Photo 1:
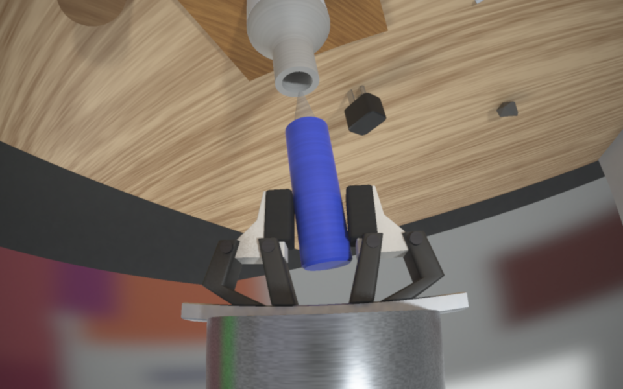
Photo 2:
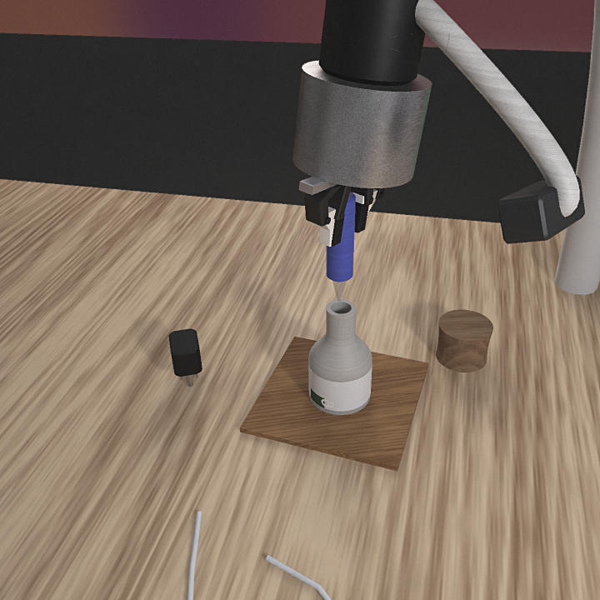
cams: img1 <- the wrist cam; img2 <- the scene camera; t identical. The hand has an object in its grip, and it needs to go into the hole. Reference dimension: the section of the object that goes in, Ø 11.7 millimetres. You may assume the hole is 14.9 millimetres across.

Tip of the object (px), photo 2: [339, 300]
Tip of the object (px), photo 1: [300, 93]
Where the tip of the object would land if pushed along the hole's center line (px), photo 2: [339, 307]
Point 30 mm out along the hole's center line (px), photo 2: [341, 271]
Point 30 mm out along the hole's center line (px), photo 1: [305, 132]
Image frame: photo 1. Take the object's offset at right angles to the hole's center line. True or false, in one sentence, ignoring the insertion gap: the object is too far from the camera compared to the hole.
True, it is too far from the camera.
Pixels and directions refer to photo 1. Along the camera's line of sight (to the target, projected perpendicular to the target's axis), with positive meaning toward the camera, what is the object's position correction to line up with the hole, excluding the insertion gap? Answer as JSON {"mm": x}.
{"mm": 1.4}
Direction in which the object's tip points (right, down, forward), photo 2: [0.02, 0.83, 0.55]
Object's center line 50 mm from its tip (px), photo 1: [315, 188]
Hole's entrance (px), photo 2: [341, 307]
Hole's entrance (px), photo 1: [297, 82]
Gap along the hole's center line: 6.2 mm
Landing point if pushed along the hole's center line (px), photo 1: [299, 84]
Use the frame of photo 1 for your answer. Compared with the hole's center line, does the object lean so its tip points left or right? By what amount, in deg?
0°
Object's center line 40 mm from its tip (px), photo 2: [340, 251]
